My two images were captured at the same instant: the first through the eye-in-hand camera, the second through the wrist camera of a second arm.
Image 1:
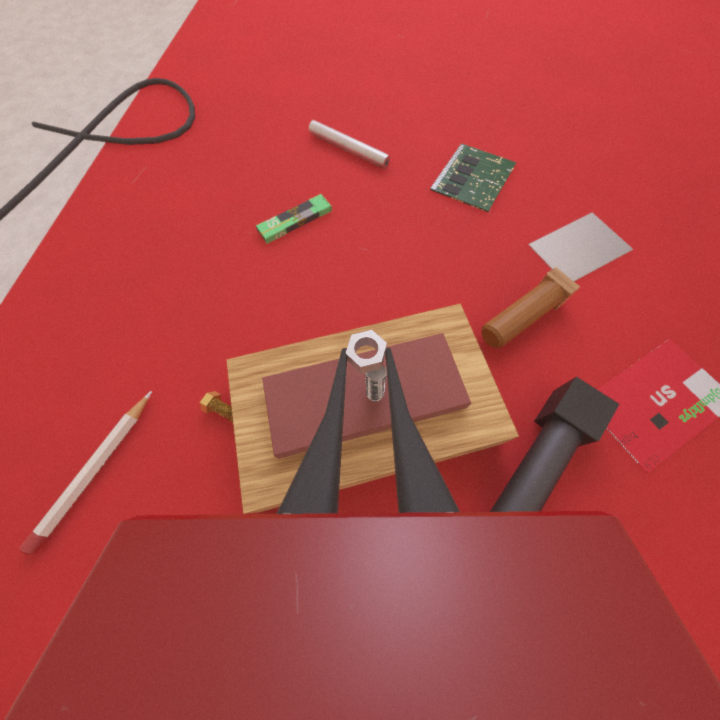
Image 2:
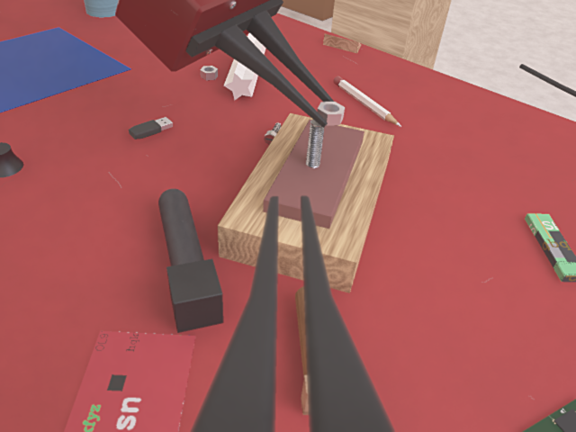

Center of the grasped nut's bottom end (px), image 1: (366, 356)
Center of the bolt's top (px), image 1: (375, 370)
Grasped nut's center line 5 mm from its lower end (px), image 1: (366, 351)
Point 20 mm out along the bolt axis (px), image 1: (376, 352)
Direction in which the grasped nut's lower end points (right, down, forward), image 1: [0.03, 0.40, 0.91]
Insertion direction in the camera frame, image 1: [0.02, 0.39, 0.92]
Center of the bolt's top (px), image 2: (317, 122)
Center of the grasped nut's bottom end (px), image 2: (329, 119)
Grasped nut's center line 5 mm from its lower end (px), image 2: (330, 112)
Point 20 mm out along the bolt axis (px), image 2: (320, 94)
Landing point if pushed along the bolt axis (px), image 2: (329, 122)
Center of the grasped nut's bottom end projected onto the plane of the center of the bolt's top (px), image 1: (366, 358)
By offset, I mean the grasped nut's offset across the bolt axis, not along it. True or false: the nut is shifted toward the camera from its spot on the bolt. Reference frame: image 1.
False
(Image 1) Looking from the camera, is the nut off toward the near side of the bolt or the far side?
Far side
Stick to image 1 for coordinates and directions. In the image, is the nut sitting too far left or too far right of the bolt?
Left
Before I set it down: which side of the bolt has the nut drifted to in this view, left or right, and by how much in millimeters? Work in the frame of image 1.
Left, 4.3 millimeters
